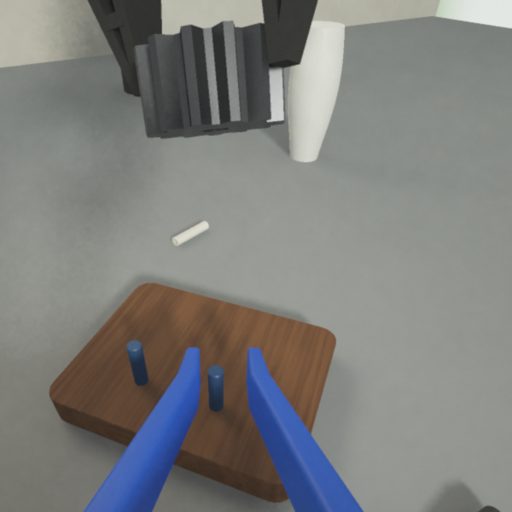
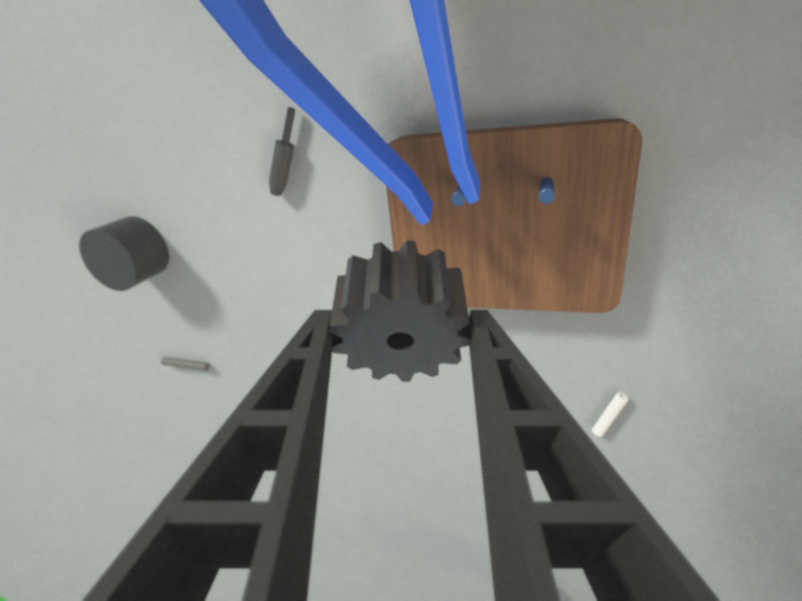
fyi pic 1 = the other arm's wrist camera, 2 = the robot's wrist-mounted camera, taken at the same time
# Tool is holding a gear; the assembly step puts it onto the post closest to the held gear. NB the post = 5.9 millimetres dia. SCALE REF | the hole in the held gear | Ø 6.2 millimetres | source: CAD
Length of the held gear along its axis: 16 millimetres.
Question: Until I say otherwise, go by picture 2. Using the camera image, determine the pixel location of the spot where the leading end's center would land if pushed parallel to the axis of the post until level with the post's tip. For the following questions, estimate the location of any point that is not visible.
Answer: x=457, y=203
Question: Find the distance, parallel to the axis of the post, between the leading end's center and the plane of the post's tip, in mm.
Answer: 83 mm
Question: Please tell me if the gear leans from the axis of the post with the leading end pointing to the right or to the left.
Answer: left
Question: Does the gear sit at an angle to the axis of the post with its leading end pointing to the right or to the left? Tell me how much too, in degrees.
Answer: left, 16 deg
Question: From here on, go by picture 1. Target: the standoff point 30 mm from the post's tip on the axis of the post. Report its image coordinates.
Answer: x=214, y=309
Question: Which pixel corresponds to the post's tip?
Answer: x=215, y=370
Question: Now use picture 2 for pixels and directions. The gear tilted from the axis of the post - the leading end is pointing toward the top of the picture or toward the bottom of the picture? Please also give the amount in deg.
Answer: up, 17 deg
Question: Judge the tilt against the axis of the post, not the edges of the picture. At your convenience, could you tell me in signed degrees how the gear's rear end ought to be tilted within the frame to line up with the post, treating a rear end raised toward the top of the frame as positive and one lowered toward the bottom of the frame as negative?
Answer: +17°
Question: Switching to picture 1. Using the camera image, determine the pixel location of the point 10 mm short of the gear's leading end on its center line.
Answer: x=210, y=79
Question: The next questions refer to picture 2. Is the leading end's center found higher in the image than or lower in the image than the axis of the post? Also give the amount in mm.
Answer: lower, 1 mm
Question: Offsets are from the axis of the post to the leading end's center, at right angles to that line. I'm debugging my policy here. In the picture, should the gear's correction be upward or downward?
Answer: Upward
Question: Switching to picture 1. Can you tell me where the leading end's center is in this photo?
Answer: x=215, y=130
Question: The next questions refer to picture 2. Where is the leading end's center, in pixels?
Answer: x=400, y=291
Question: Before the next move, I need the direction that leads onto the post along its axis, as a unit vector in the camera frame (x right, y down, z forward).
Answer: [0.28, -0.45, 0.85]
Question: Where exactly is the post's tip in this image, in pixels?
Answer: x=458, y=199
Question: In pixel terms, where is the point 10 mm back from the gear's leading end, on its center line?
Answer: x=400, y=321
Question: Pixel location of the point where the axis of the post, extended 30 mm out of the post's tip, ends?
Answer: x=443, y=221
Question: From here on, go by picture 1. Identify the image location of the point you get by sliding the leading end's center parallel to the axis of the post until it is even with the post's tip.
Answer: x=217, y=367
